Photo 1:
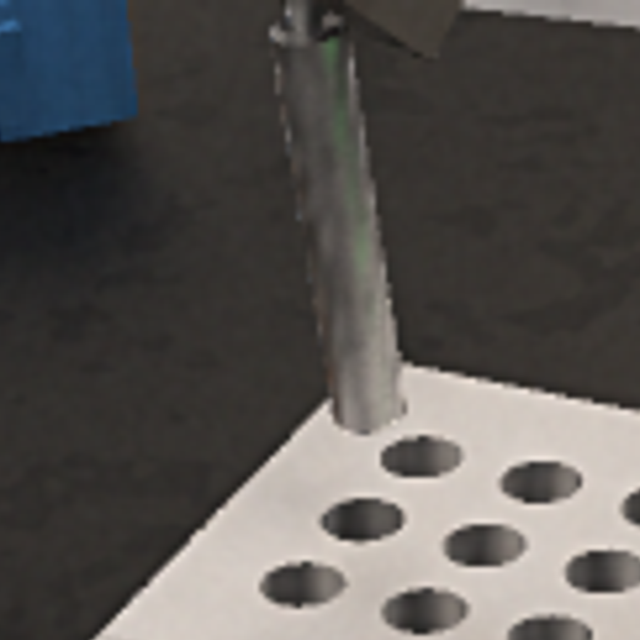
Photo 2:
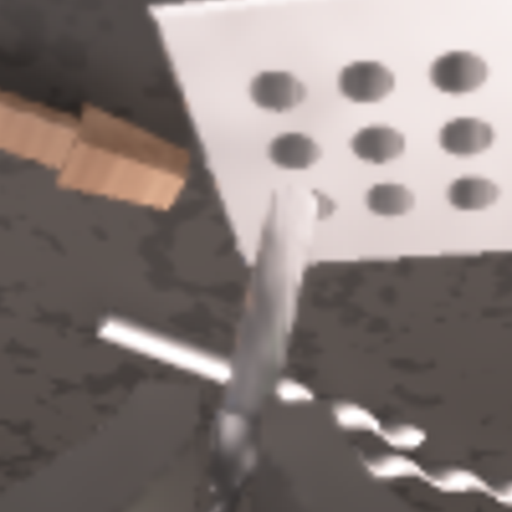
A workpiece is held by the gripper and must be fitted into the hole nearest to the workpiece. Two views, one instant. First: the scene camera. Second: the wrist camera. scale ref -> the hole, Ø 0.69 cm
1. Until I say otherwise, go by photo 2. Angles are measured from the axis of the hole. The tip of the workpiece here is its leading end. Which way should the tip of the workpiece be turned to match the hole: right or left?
Left
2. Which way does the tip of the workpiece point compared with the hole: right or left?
Right
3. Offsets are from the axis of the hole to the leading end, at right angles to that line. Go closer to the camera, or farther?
Farther.
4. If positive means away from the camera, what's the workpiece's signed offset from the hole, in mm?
-1.3 mm
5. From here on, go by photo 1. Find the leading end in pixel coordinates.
(370, 420)
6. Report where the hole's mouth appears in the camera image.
(362, 520)
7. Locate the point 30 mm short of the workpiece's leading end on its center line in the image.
(314, 64)
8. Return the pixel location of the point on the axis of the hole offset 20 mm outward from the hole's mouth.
(342, 297)
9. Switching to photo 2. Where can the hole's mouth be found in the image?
(294, 151)
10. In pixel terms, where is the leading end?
(294, 197)
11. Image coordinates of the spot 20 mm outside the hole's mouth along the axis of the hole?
(281, 275)
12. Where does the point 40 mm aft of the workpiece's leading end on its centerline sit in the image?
(231, 479)
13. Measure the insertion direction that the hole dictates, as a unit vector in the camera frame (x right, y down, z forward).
[0.12, -0.84, 0.53]
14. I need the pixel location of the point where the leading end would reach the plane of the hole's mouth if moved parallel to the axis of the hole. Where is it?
(299, 145)
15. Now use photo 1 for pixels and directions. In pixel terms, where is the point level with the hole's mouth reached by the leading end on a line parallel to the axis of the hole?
(379, 516)
